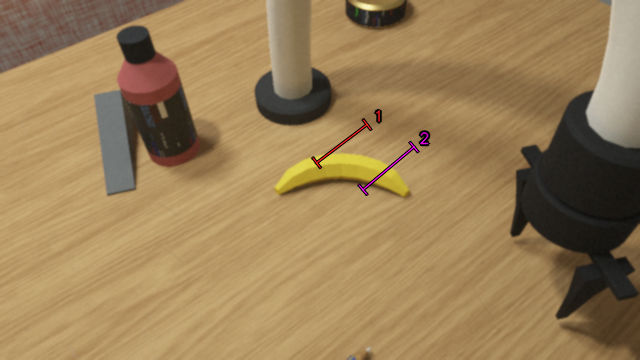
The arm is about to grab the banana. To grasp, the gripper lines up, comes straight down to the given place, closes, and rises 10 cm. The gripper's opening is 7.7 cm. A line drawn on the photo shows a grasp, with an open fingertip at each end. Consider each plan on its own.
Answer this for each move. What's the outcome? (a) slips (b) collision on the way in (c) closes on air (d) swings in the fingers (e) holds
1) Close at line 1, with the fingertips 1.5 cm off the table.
b
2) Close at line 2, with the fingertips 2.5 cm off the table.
c
